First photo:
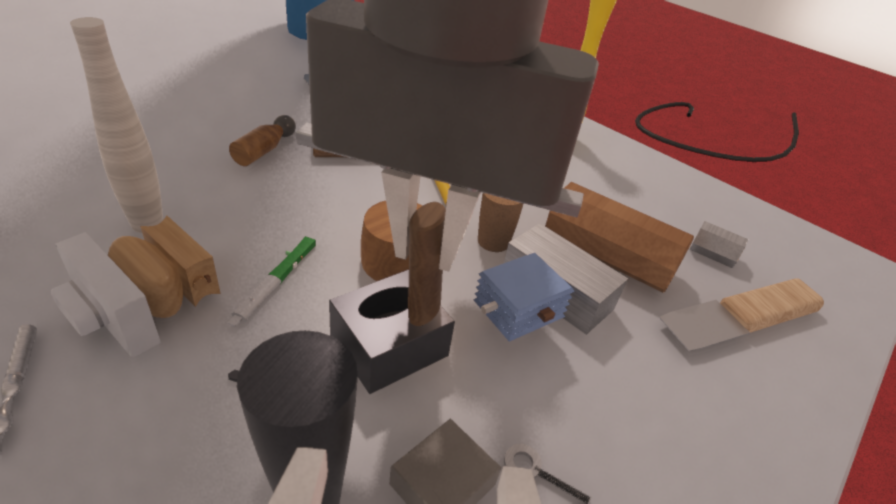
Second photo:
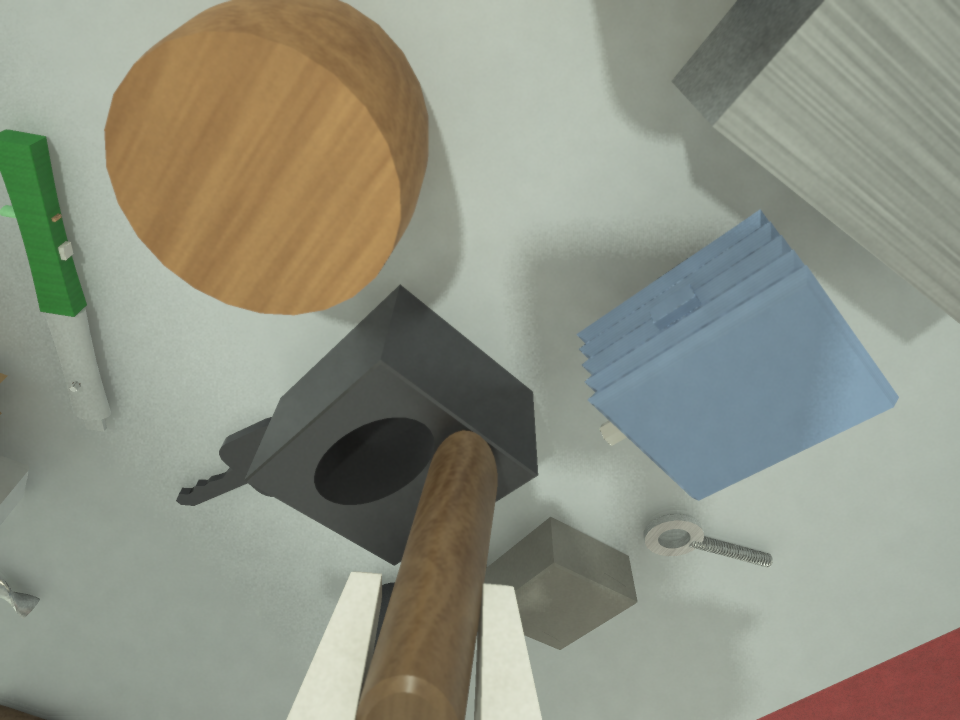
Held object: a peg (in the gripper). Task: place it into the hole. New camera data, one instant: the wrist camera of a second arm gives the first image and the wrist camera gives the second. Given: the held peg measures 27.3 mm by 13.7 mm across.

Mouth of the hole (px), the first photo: (388, 302)
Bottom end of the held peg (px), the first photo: (424, 310)
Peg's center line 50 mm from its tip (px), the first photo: (428, 215)
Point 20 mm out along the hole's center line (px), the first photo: (390, 271)
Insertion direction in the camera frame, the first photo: [-0.11, 0.75, 0.65]
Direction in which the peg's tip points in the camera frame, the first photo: [-0.05, 0.85, 0.52]
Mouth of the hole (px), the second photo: (372, 464)
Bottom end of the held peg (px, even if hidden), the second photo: (462, 483)
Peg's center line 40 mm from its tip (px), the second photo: (421, 673)
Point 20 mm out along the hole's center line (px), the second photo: (352, 550)
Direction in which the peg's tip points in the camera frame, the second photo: [0.13, -0.47, 0.87]
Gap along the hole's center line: 2 mm
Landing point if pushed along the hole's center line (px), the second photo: (462, 474)
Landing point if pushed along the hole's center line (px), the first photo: (424, 313)

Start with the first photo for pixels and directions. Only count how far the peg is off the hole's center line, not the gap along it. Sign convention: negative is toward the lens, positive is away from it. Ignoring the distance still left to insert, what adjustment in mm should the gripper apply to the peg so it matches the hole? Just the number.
5

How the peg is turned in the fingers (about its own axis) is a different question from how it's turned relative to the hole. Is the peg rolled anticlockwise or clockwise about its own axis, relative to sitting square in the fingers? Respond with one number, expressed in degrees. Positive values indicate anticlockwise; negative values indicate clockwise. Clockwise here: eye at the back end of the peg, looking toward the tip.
-0.4

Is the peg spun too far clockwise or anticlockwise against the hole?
anticlockwise

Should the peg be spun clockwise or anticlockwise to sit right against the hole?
clockwise

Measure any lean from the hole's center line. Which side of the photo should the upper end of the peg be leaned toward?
The right.

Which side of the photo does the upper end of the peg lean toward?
The left.

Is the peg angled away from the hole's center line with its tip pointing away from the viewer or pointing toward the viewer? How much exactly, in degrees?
Toward, 9.2°

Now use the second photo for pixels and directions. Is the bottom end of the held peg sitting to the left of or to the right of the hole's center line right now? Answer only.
Right

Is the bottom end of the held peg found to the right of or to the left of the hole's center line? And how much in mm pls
Right, 18 mm
